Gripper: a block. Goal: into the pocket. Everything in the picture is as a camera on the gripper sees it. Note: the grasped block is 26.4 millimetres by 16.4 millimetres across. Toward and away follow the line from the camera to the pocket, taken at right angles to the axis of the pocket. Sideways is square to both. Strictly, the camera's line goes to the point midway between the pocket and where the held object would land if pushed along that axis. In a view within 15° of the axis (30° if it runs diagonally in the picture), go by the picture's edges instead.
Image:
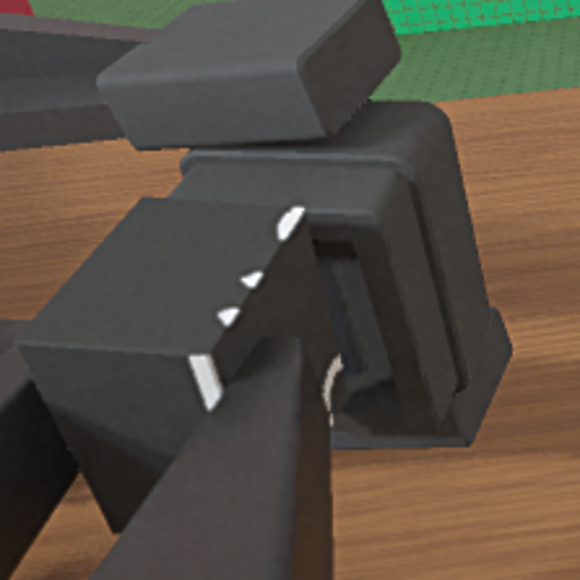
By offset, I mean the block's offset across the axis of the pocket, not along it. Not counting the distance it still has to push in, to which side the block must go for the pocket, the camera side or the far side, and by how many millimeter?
To the far side, 6 mm.
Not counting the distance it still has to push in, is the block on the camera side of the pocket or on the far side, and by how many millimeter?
On the camera side, 6 mm.
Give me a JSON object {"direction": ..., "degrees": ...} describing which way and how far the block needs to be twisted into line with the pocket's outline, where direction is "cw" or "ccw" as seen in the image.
{"direction": "ccw", "degrees": 4}
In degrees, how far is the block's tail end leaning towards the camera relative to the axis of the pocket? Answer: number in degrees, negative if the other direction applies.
+1
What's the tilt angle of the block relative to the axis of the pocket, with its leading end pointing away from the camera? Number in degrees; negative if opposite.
+1
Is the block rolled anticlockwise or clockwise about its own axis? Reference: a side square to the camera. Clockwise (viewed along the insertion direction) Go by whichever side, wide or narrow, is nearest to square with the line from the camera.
anticlockwise
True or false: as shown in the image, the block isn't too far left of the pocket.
False
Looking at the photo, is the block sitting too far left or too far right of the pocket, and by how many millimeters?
Too far left, 7 mm
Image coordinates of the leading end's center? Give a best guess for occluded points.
(254, 299)
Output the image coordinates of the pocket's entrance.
(308, 332)
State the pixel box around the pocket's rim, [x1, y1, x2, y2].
[196, 237, 405, 414]
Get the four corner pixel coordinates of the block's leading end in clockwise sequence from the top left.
(143, 194), (304, 207), (348, 389), (210, 380)
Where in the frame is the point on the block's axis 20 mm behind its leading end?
(173, 425)
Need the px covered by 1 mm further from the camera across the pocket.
5.8
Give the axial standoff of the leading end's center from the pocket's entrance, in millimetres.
5 mm
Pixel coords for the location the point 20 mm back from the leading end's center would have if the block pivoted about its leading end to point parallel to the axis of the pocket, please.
(169, 425)
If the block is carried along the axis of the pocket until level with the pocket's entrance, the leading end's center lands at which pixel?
(271, 273)
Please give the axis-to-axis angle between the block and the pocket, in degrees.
1°
